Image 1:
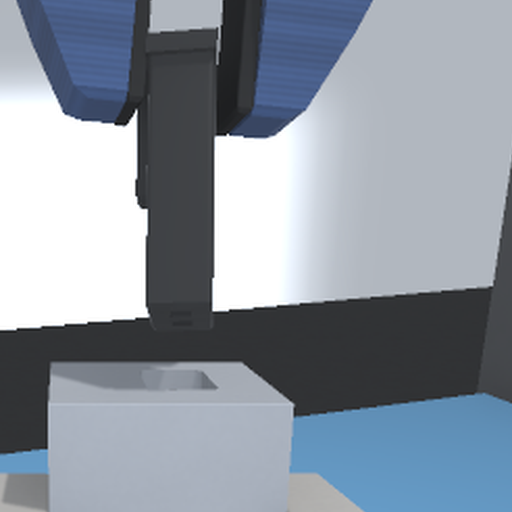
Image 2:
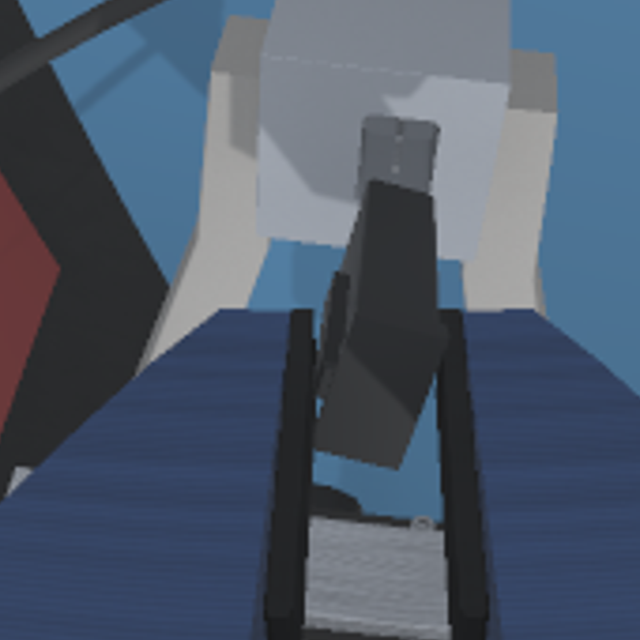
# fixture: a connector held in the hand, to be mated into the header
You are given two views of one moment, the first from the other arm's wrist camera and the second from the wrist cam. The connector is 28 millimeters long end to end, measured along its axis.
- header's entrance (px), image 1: [176, 379]
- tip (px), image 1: [180, 319]
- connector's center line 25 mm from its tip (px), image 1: [183, 88]
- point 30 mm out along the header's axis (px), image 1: [186, 86]
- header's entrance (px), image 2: [396, 164]
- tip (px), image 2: [386, 236]
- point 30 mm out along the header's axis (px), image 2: [368, 409]
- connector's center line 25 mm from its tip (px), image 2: [378, 377]
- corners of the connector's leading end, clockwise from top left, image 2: [369, 176], [436, 194], [402, 294], [337, 276]
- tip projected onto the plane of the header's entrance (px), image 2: [391, 187]
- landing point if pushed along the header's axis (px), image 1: [178, 384]
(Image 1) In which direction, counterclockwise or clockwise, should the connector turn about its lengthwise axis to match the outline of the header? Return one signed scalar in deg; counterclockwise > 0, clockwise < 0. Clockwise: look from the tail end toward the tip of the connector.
+10
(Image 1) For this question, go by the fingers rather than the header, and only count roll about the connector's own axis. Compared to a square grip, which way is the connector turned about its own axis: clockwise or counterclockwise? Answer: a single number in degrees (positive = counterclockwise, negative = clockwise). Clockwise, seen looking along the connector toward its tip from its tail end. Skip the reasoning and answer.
-16
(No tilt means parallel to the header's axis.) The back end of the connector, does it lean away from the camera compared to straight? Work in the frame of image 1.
Yes
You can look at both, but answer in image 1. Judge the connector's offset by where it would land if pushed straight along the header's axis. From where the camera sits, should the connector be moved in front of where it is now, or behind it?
behind
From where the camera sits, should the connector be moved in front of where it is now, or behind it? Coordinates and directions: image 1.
behind
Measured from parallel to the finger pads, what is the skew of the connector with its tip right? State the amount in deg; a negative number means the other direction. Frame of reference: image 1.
+2
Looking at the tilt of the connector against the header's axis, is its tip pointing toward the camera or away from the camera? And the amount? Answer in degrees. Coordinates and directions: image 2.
away, 20°
